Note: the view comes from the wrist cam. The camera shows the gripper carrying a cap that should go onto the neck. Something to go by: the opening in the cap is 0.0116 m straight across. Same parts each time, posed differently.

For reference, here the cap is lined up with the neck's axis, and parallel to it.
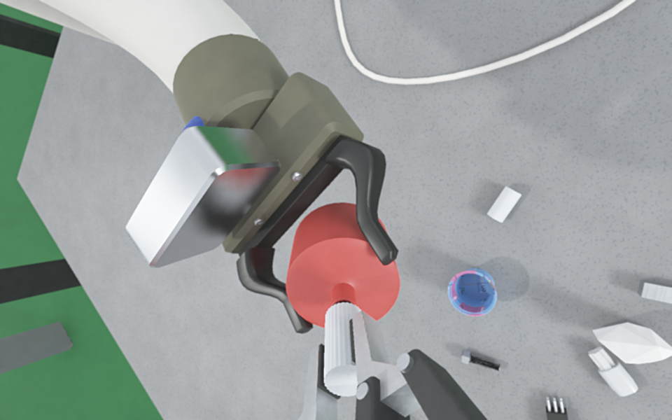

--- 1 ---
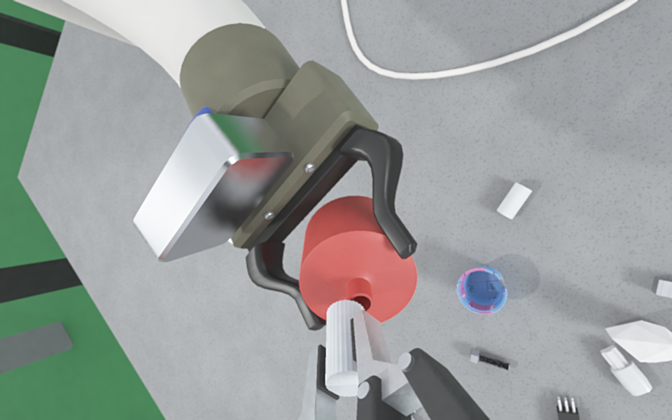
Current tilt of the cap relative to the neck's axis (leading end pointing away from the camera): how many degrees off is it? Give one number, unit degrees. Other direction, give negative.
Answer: -7

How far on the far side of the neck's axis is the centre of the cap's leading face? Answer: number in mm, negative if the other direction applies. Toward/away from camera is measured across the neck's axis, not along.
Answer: +2.8

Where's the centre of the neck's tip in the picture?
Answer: (360, 304)

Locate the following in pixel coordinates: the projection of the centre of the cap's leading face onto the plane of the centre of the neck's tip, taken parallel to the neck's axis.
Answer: (345, 310)

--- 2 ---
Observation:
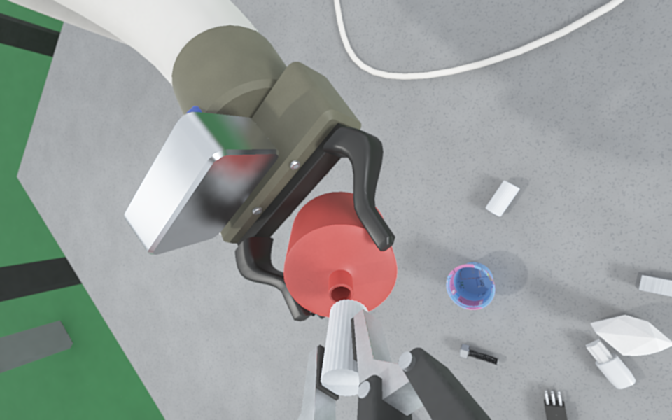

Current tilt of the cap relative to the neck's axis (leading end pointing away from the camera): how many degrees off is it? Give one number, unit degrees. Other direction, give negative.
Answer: -6

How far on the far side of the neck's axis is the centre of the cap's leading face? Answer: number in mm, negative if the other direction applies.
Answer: +2.6

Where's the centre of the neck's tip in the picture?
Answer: (341, 294)

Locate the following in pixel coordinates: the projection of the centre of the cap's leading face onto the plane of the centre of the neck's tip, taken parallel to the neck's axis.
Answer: (348, 299)

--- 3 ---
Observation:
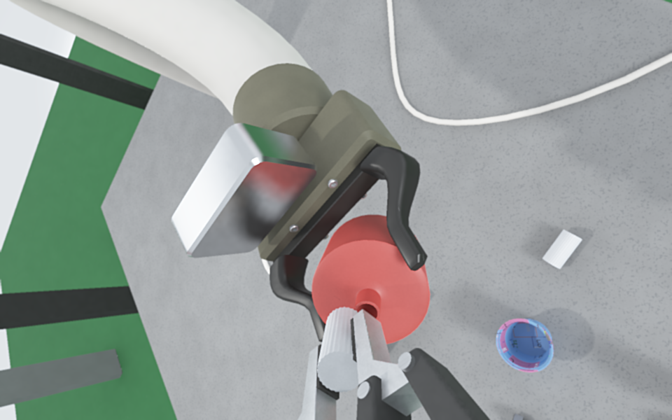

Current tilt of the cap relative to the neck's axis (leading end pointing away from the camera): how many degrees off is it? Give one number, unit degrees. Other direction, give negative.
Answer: +5

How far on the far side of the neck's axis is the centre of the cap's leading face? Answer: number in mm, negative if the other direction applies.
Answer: +6.6

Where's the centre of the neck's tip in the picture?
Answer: (366, 313)

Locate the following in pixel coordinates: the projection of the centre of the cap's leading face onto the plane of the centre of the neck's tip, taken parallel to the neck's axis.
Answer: (345, 322)

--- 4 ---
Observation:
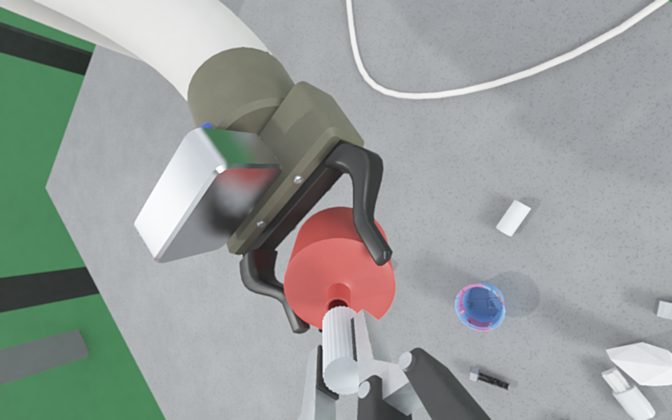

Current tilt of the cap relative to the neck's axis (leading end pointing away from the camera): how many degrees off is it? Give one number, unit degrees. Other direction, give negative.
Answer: +7

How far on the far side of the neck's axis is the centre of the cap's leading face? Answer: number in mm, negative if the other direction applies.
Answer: +1.6

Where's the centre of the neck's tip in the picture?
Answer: (338, 307)

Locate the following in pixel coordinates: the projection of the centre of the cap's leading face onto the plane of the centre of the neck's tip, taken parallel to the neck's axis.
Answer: (341, 310)

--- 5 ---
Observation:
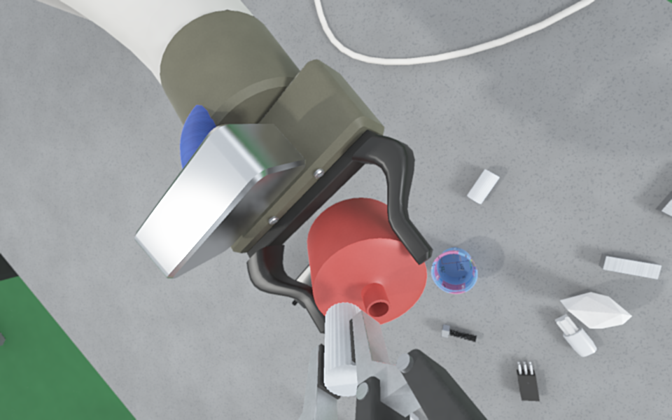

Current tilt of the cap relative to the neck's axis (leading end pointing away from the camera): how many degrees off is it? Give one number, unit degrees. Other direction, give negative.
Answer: +6

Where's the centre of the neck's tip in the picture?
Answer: (378, 309)

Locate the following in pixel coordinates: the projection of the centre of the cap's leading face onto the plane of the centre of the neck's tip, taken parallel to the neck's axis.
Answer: (343, 314)

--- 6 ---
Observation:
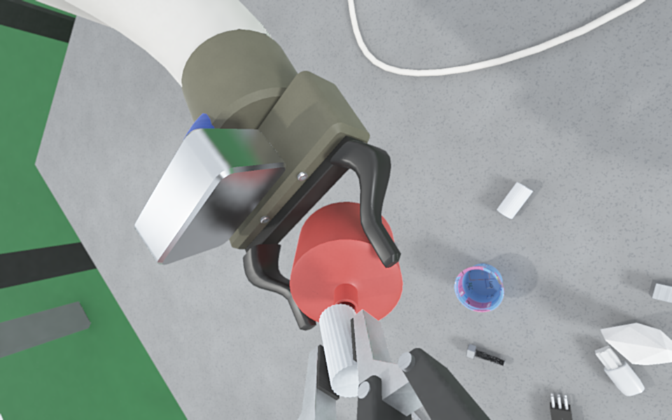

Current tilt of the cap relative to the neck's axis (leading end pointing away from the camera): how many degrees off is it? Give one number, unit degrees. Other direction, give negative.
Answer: +3

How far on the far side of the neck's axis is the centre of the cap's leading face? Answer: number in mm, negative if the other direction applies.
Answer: -1.2

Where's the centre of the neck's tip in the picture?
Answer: (345, 309)

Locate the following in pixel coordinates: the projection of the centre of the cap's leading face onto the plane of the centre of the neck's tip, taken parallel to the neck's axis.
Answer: (338, 306)
